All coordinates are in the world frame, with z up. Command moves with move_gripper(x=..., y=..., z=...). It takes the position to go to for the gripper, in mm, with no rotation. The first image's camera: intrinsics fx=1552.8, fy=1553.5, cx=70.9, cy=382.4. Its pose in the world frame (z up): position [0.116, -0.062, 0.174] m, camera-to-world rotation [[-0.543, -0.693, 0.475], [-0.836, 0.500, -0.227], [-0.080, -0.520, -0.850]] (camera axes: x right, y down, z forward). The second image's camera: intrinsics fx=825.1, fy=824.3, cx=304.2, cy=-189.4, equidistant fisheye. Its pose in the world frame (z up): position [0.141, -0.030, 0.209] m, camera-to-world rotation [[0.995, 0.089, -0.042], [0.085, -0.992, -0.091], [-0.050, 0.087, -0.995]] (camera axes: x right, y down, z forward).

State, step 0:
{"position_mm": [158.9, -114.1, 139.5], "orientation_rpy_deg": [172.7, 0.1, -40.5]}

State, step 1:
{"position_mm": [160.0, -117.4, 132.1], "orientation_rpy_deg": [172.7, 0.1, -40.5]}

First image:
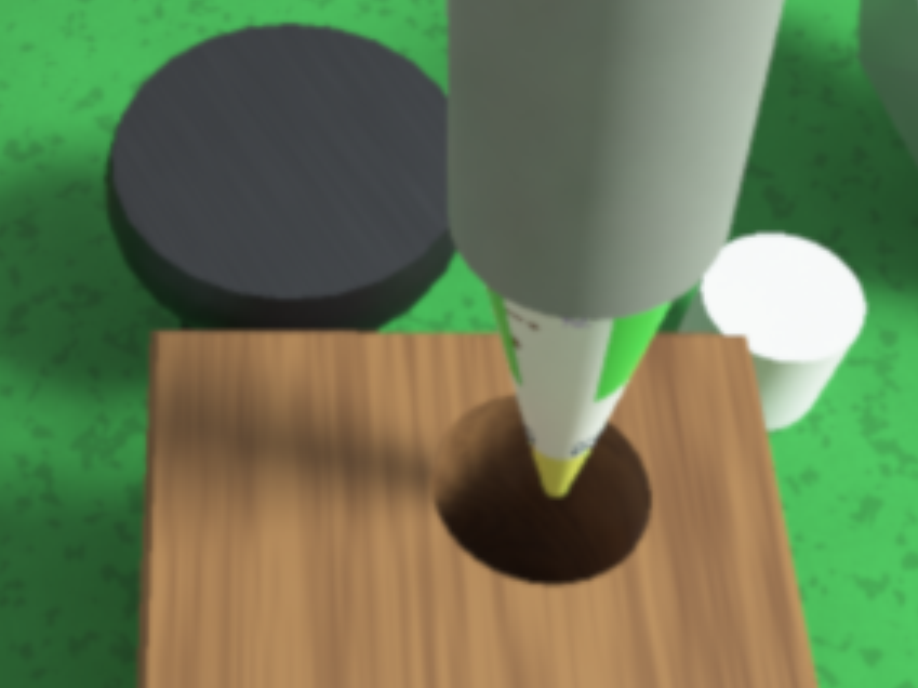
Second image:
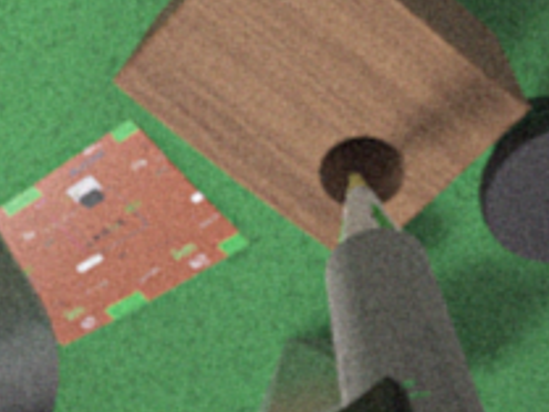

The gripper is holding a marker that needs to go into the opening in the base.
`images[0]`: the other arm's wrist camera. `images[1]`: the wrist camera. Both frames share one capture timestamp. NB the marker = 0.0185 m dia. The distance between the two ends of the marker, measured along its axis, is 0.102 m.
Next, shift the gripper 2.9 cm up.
move_gripper(x=160.0, y=-117.4, z=161.1)

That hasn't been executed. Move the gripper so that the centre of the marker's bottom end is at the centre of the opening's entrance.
move_gripper(x=161.7, y=-117.8, z=129.2)

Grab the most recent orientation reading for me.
[172.7, 0.1, -40.5]
